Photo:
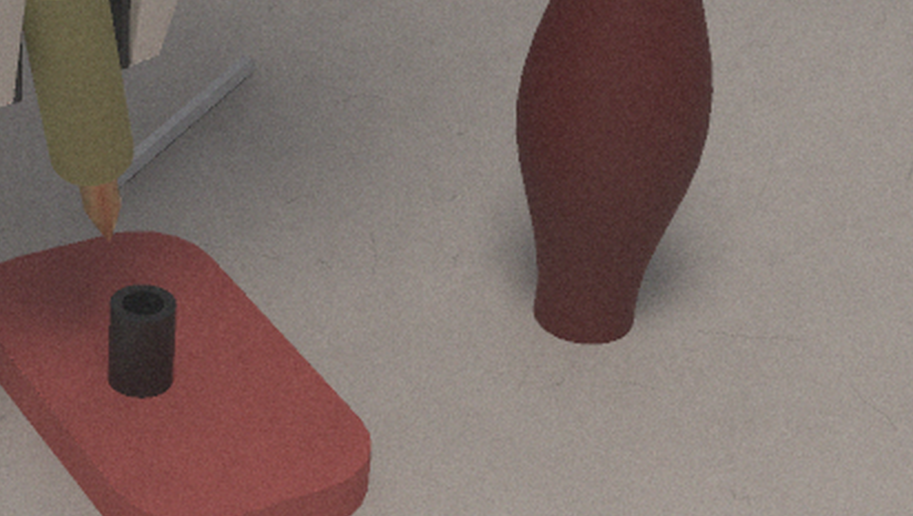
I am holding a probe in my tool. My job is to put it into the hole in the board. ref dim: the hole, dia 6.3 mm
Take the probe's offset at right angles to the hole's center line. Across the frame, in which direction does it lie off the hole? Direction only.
left
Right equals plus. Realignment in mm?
5.4 mm
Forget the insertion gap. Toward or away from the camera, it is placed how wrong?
Too far away from the camera
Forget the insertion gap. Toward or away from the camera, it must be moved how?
Toward the camera
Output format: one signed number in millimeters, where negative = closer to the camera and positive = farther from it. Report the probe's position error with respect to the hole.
4.3
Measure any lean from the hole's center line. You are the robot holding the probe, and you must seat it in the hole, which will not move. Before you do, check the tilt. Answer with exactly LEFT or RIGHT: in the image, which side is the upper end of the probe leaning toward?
LEFT
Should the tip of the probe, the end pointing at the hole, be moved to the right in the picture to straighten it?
No
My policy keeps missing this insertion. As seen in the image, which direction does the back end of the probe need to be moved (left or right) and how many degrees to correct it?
Right, 7 degrees
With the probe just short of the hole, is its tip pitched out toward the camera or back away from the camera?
Back away from the camera
